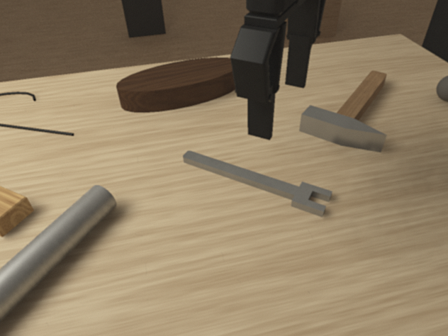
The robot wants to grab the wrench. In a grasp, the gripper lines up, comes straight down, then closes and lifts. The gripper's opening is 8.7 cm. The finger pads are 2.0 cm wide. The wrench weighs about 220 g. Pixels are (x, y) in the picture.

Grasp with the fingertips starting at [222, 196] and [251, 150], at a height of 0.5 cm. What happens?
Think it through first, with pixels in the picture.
Way in: clear.
The fingers overlap it by 0.3 cm from their tips.
Width at the pads: 1.6 cm
Once gripped, the pads press on it head-on.
Weight: about 220 g
Center of mass: [257, 180], 2.6 cm horizontally from the middle of where it's gripped
The pads can hold that.
Answer: It's held firmly, and lifts cleanly.
